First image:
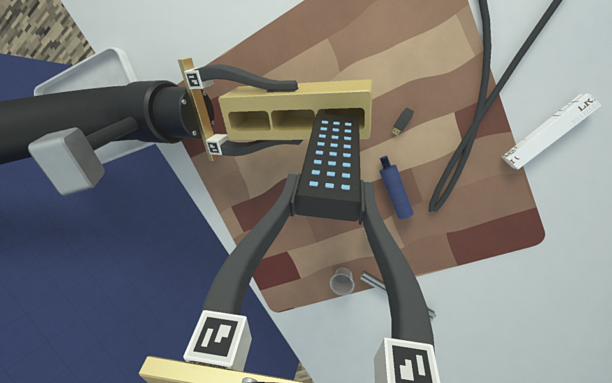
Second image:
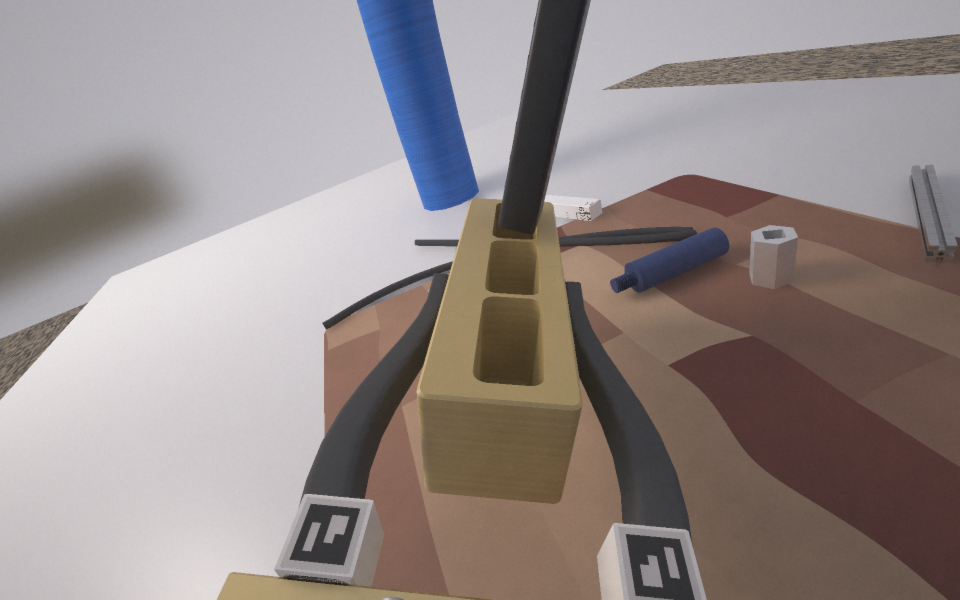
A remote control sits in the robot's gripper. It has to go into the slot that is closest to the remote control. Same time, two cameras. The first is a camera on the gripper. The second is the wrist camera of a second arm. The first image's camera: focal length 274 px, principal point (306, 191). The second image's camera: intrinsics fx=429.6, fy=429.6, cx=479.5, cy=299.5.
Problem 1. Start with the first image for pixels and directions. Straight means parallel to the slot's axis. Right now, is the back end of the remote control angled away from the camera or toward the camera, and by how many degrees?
Away from the camera, 5 degrees
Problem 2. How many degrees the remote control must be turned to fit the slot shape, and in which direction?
8° counterclockwise
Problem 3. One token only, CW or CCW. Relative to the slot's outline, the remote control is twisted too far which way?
CW
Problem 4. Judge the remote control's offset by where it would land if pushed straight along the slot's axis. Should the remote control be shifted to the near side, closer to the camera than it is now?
Yes
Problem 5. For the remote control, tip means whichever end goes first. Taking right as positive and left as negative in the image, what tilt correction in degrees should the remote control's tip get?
7°
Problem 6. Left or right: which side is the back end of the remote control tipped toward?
Right
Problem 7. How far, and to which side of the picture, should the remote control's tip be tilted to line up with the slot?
7° to the right
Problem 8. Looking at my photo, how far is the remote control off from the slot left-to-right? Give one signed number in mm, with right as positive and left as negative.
-2.3 mm
